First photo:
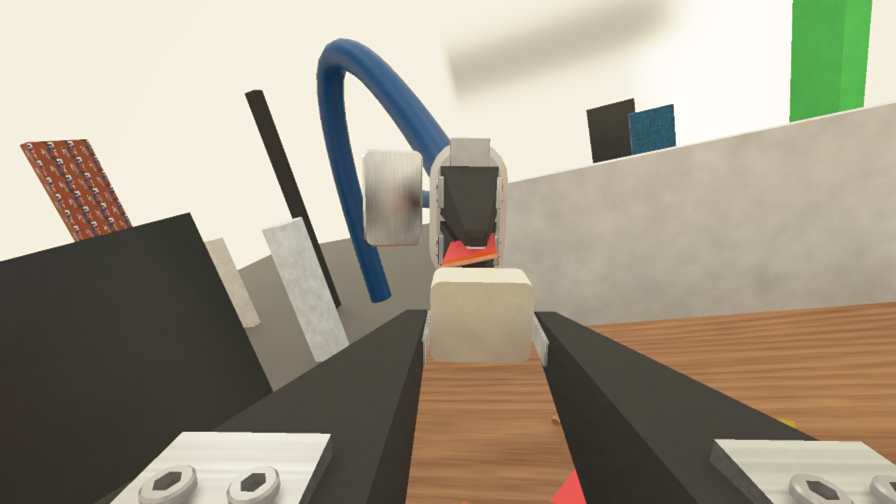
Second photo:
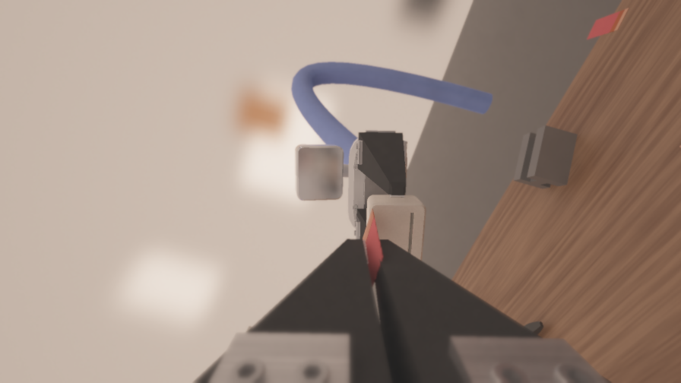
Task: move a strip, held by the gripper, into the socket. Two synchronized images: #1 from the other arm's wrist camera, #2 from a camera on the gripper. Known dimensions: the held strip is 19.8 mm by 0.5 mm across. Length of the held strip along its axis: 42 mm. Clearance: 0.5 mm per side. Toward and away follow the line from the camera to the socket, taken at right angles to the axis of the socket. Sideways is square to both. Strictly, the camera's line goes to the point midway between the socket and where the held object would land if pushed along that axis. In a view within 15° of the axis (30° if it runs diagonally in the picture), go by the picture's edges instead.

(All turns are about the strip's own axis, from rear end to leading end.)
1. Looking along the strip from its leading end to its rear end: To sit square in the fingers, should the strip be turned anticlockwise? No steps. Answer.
no
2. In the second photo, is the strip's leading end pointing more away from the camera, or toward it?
away
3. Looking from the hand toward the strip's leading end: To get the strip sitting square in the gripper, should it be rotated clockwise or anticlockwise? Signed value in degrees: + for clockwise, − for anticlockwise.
-14.0
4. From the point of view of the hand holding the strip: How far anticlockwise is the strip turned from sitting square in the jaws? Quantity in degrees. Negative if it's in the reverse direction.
-14.0
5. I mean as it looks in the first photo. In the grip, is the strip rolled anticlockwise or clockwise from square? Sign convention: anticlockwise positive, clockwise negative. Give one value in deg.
+14.0
